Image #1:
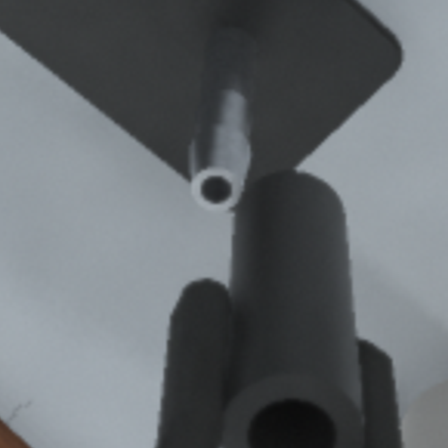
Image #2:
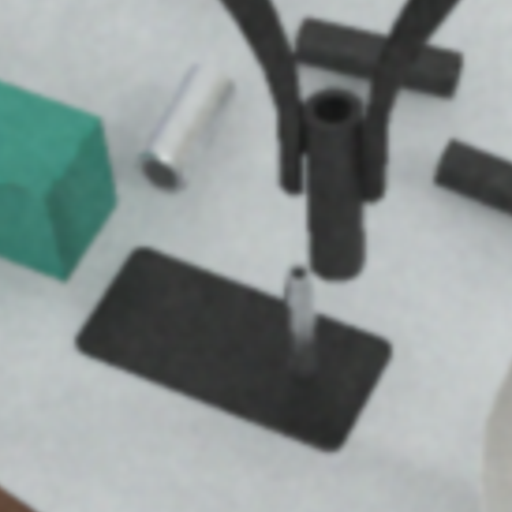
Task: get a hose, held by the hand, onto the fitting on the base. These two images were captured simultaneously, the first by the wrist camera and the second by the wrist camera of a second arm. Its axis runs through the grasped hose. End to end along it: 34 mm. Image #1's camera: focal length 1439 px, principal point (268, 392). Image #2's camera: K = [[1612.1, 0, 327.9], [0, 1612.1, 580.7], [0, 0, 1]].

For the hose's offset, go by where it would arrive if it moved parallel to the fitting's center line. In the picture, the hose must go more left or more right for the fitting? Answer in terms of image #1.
More left

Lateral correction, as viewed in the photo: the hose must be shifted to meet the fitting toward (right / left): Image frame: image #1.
Left

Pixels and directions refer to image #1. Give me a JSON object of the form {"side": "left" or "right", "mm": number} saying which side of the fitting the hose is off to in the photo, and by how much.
{"side": "right", "mm": 6.6}

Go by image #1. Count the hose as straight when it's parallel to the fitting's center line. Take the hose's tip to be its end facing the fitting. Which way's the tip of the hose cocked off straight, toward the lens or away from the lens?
Away

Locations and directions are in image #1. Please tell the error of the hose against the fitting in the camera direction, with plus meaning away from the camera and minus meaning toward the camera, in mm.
+1.3 mm

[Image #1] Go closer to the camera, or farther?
Closer.
